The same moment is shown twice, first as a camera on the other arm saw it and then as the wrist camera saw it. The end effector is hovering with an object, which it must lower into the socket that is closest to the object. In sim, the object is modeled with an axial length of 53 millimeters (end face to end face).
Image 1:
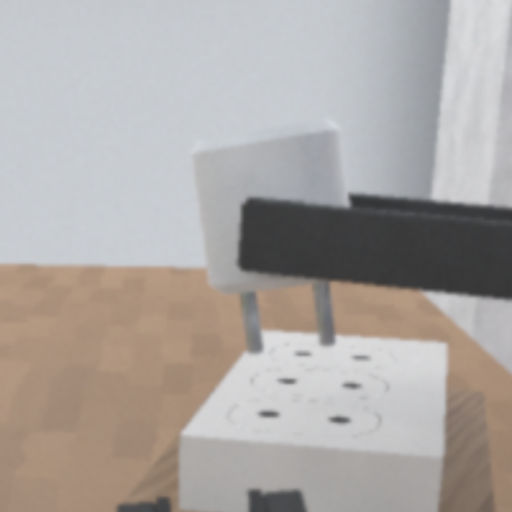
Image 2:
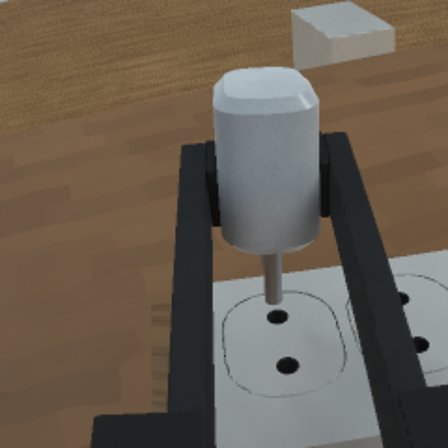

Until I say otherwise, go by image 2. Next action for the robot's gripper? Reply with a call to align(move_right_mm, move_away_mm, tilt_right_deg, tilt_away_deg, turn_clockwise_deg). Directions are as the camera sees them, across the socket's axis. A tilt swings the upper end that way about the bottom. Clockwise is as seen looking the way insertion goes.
align(1.9, -3.9, -1, -11, -4)
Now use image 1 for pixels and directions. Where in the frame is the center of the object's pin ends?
(291,349)
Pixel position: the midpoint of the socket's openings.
(304,416)
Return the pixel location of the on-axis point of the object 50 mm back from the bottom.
(265,145)
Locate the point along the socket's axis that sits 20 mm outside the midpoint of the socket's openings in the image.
(308,342)
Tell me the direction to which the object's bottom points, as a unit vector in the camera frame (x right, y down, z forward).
[0.15, 0.94, 0.31]
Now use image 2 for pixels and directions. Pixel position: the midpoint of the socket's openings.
(282,340)
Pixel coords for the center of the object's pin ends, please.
(271,282)
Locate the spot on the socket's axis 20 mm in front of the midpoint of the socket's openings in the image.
(279,286)
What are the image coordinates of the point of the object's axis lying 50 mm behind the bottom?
(263,95)
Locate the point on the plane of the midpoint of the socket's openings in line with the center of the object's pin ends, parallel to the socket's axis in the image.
(274,330)
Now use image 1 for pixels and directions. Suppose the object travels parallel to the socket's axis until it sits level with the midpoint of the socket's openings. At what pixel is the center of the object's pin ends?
(288,417)
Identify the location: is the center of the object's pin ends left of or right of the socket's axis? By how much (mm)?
Left, 4.2 mm
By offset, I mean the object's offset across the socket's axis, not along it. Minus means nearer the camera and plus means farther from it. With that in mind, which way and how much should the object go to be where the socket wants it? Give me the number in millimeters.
+1.1 mm
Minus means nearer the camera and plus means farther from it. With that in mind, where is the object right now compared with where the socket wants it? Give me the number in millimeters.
-1.1 mm
